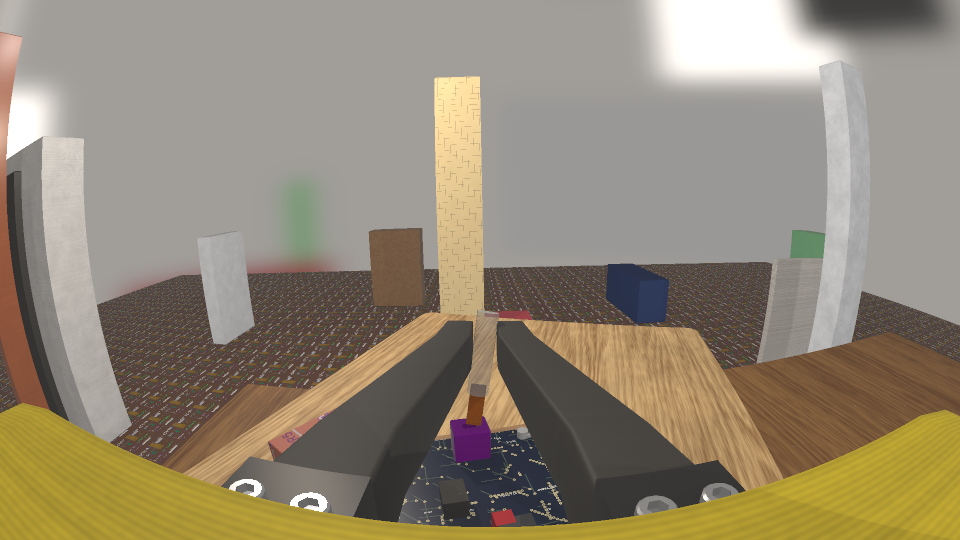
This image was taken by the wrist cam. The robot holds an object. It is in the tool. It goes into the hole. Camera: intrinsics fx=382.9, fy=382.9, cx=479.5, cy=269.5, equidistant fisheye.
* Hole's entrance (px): (469, 425)
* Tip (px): (473, 423)
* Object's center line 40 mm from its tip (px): (488, 313)
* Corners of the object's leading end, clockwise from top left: (466, 421), (480, 422), (481, 425), (465, 424)
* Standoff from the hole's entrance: 3.0 mm
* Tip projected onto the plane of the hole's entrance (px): (473, 430)
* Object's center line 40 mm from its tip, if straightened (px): (470, 317)
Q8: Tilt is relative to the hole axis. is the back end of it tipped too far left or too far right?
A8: right
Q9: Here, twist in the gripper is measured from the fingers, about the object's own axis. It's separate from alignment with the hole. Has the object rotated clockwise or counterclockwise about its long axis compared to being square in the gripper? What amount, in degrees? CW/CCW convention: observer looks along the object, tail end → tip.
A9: Unclear from this view: somewhere between 3 degrees clockwise and 27 degrees counterclockwise. I'd look again from closer, or from another side.
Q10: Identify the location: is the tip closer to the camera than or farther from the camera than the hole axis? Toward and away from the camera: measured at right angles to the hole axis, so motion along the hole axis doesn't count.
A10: Closer
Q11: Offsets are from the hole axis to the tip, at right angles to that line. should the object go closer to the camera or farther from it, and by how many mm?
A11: farther from the camera, 3.4 mm
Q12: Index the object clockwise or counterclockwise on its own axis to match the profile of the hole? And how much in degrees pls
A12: Hard to tell from this view: somewhere between 6 degrees clockwise and 24 degrees counterclockwise. I'd look again from closer, or from another side.
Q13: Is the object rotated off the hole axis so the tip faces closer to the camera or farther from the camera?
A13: Closer
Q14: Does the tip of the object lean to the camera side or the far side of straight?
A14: It leans to the camera side, by 11°.
